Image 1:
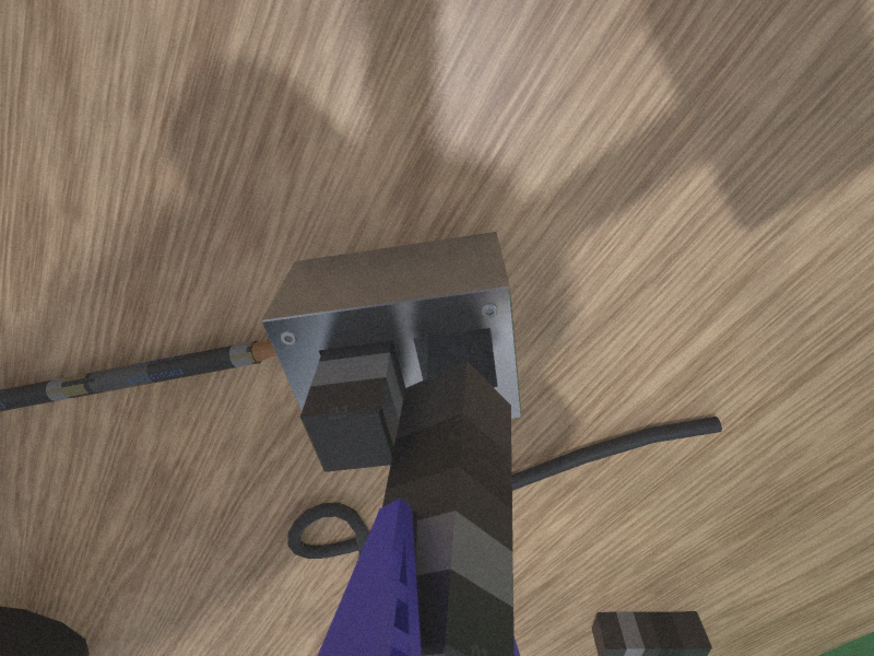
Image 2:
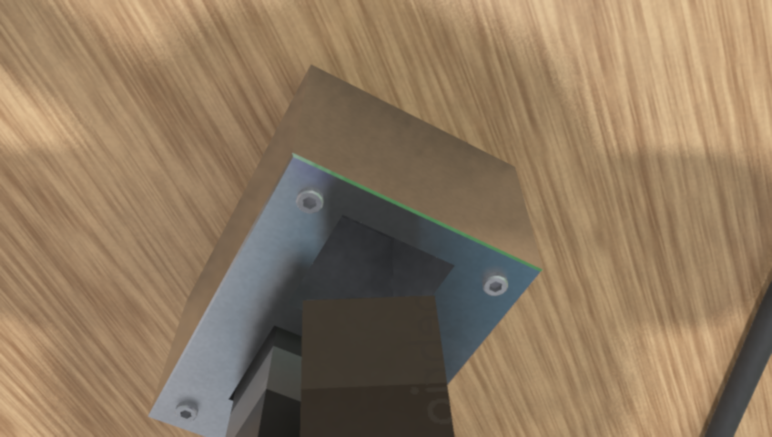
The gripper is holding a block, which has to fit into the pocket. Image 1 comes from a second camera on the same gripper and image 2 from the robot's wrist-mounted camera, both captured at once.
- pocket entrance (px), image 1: [456, 363]
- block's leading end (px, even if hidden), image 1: [458, 393]
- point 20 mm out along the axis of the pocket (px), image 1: [459, 418]
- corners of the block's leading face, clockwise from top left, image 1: [410, 386], [466, 361], [506, 401], [451, 421]
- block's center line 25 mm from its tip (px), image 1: [449, 490]
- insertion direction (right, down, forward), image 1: [0.00, -0.55, 0.83]
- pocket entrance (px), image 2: [369, 285]
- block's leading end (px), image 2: [368, 334]
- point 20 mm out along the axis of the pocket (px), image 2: [367, 375]
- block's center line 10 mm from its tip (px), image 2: [372, 392]
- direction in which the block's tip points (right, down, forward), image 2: [-0.06, -0.69, 0.72]
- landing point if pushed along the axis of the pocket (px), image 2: [370, 285]
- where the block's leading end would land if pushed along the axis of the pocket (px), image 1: [457, 363]

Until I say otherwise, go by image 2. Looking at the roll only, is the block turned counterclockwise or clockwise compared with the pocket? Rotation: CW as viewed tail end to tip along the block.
counterclockwise

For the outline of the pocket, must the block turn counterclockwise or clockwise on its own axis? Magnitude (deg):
28° clockwise

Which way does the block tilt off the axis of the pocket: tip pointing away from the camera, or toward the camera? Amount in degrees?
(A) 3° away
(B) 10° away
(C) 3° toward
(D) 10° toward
D

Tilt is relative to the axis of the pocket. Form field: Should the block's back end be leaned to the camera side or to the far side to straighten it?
The back end should be leaned 10° to the camera side.

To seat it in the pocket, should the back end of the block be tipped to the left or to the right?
left

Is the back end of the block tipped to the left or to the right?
right

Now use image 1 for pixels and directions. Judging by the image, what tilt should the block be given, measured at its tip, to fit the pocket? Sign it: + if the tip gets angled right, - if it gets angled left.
-6°

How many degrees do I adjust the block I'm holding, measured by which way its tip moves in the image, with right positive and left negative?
-6°
